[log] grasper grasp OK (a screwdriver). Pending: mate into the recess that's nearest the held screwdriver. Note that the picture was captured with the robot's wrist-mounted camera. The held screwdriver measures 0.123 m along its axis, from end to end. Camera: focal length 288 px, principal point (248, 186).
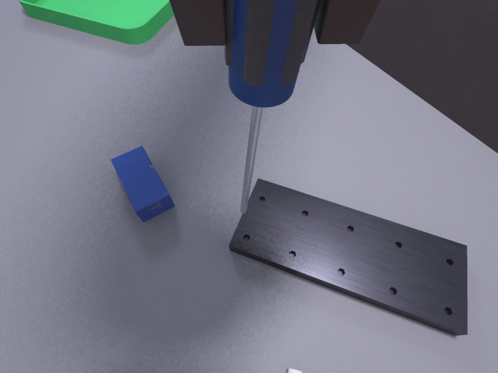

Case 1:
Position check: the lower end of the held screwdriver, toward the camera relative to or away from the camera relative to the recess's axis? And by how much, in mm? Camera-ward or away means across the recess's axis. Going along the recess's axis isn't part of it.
0 mm
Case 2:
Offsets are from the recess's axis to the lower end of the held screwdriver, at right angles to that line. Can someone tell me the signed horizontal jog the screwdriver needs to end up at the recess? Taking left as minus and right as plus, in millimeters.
+2 mm
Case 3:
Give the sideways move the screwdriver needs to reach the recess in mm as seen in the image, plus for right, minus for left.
+2 mm
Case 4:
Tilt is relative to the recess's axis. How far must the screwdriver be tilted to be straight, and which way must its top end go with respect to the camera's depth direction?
2.1 degrees, top end away from the camera
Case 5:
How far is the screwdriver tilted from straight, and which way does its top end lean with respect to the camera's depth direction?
2.1 degrees, top end toward the camera
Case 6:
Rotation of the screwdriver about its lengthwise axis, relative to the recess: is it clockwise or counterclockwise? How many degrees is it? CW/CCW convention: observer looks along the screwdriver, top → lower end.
Unclear from this view: somewhere between 10.0 degrees counterclockwise and 56.0 degrees counterclockwise. A closer look or another angle would help.
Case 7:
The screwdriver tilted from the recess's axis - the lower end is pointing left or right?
left
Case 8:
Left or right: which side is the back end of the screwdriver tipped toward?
Right
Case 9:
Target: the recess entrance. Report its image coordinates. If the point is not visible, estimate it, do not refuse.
(246, 237)
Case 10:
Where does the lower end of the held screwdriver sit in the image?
(243, 211)
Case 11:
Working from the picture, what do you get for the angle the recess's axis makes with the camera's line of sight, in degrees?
20.6
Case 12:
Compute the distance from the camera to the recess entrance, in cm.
18.3 cm
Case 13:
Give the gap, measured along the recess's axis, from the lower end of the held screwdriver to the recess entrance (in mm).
39
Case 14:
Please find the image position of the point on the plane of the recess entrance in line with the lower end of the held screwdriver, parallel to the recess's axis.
(244, 238)
